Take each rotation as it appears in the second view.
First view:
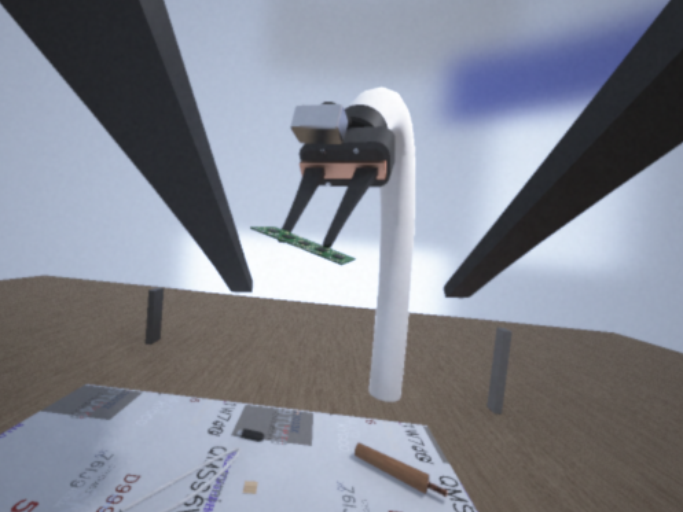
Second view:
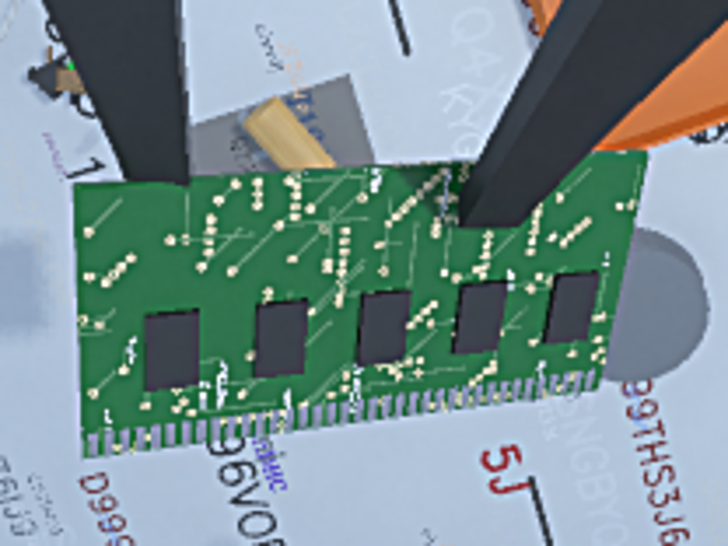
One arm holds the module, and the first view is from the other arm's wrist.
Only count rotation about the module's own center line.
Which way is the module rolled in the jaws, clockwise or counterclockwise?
Counterclockwise
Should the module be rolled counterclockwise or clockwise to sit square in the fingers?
Clockwise
